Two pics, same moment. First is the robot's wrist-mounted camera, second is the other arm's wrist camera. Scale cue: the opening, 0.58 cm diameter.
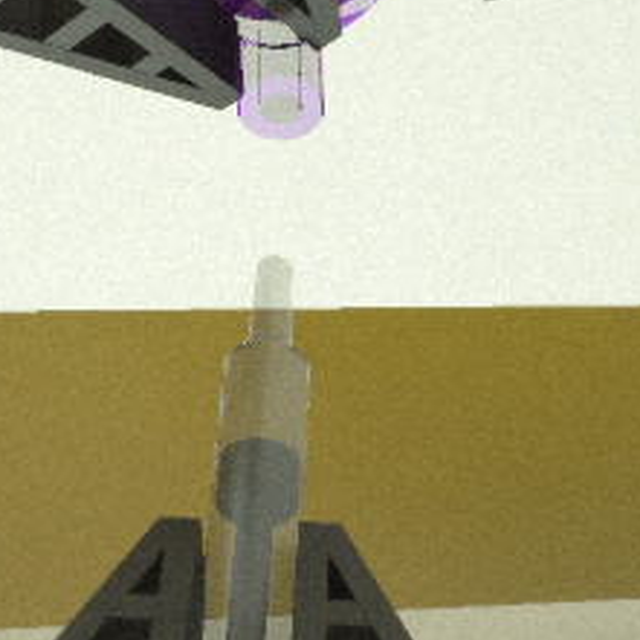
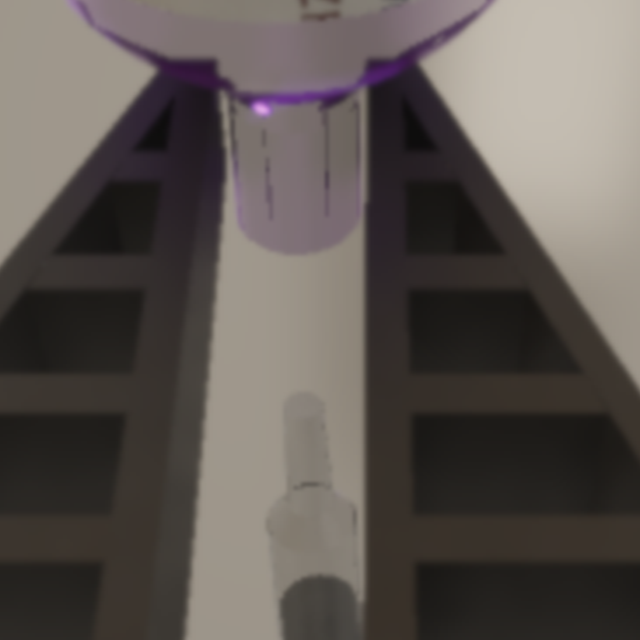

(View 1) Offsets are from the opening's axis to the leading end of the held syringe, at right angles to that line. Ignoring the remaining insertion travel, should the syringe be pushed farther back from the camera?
Yes.
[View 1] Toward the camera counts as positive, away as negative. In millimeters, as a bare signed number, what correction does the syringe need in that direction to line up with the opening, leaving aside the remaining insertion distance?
-1
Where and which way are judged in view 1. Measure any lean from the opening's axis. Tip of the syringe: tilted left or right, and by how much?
Right by 4.5°
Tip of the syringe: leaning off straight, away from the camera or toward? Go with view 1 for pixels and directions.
Away
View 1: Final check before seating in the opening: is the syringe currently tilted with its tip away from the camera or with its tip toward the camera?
It is tilted with its tip 9.2° away from the camera.
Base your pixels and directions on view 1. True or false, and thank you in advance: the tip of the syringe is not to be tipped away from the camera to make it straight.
True
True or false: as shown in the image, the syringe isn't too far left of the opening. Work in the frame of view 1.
False
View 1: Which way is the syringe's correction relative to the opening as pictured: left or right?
Right
